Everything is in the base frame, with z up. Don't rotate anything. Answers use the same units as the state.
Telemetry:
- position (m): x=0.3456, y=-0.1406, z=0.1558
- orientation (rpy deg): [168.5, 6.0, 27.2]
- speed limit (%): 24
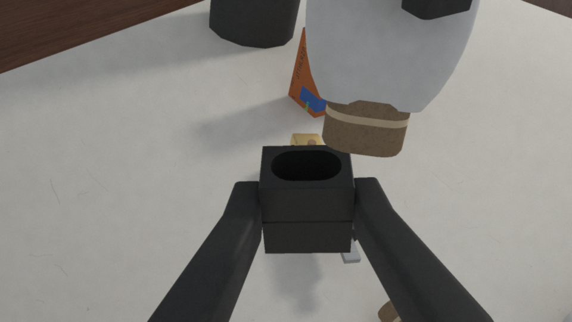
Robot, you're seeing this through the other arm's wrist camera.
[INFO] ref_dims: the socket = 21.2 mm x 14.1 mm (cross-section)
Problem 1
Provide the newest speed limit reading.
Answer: 24%
